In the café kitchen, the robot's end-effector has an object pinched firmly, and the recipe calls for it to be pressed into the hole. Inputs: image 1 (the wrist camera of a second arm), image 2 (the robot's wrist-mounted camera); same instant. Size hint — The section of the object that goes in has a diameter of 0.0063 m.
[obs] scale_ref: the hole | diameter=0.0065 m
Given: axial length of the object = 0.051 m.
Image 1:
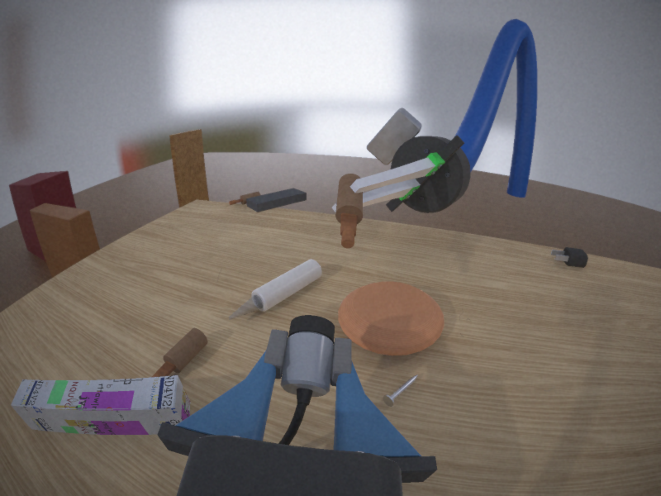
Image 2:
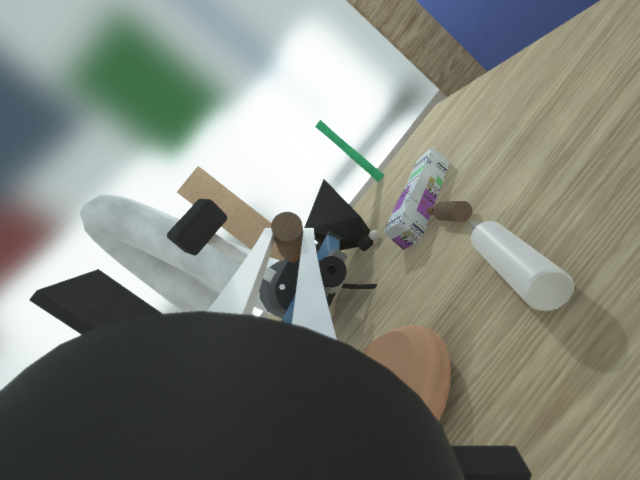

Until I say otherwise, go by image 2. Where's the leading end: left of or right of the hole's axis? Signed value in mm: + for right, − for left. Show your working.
Leading end at (293, 257), hole at (331, 270)
Gap along the axis ≈ 34.9 mm
Pushed straight in, it lands at (296, 271)
Its miss has a component of 35.0 px left
Scale that way ≈ 1.47 px/mm
Offset = 35.0 / 1.47 = 23.8 mm
Answer: -23.8
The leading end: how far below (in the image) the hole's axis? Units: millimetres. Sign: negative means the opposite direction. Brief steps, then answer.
Leading end at (293, 257), hole at (331, 270)
Gap along the axis ≈ 34.9 mm
Pushed straight in, it lands at (296, 271)
Its miss has a component of 1.3 px down in the image
Scale that way ≈ 1.43 px/mm
Offset = 1.3 / 1.43 = 0.9 mm
Answer: +0.9
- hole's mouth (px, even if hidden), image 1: (312, 326)
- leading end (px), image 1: (347, 244)
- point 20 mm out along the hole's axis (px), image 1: (317, 291)
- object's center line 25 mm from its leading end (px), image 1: (349, 210)
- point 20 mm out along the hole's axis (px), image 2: (333, 262)
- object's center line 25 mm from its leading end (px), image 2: (290, 243)
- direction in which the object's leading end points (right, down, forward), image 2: [-0.01, 0.33, 0.95]
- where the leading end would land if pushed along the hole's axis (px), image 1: (344, 305)
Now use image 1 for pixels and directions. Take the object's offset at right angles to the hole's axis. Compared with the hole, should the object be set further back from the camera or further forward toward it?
Further back
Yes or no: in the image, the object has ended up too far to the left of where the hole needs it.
No
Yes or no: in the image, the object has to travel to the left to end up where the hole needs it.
Yes
